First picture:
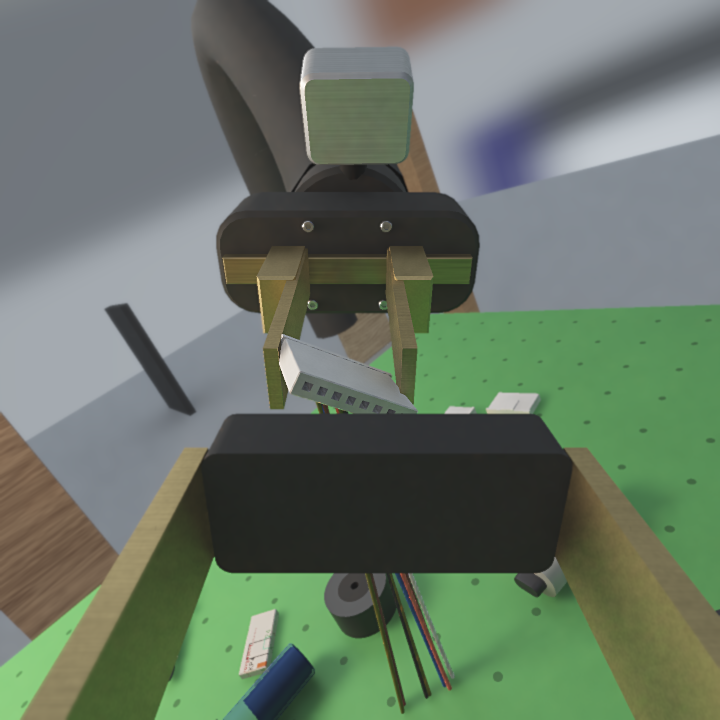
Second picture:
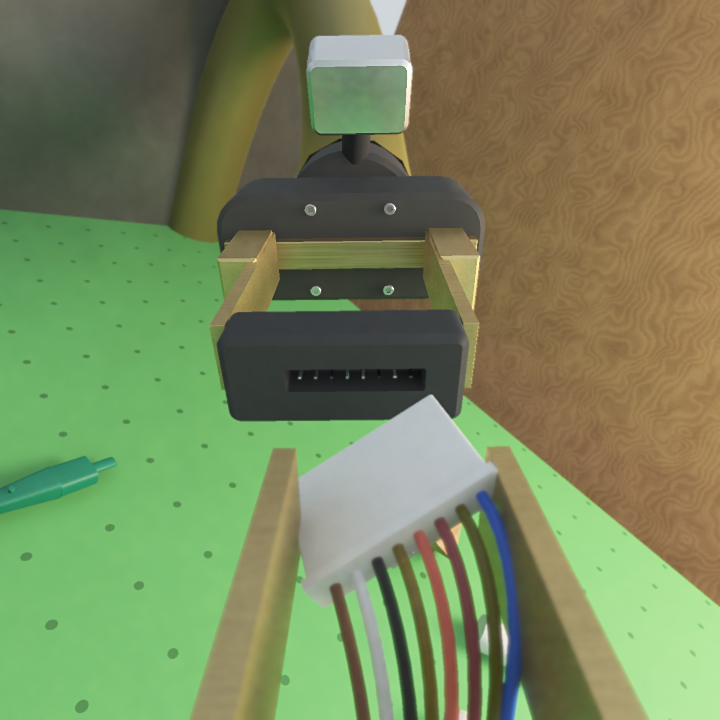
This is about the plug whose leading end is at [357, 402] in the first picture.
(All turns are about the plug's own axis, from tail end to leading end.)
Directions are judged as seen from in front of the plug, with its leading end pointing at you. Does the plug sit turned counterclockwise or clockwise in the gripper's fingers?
Clockwise
